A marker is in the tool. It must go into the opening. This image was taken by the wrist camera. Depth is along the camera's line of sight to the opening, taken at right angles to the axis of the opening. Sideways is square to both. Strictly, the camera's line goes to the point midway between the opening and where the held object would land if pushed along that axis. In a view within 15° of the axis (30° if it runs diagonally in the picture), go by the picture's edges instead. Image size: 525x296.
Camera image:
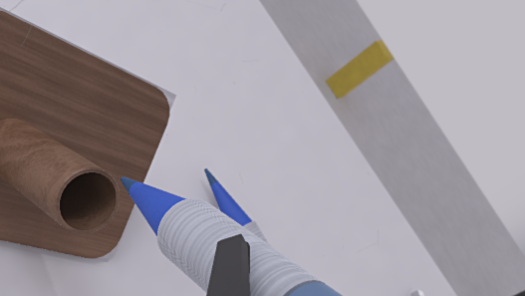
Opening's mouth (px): x=88, y=201
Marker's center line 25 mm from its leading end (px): x=163, y=210
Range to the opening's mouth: 18.9 cm
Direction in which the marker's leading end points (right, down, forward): [-0.58, -0.42, 0.69]
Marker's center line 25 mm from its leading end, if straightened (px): x=170, y=208

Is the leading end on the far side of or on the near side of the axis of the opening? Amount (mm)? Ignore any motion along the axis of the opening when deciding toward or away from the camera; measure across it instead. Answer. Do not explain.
4.3 mm to the far side

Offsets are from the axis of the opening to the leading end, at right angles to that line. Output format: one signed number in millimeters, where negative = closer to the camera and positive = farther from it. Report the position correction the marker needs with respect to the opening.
-4.3

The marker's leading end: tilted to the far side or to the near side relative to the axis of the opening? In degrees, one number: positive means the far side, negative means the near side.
3

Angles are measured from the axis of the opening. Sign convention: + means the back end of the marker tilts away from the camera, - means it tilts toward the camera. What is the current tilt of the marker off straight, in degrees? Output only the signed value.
-3

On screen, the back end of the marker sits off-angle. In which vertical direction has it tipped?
Down

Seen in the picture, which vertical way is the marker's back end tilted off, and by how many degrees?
Down, 4°
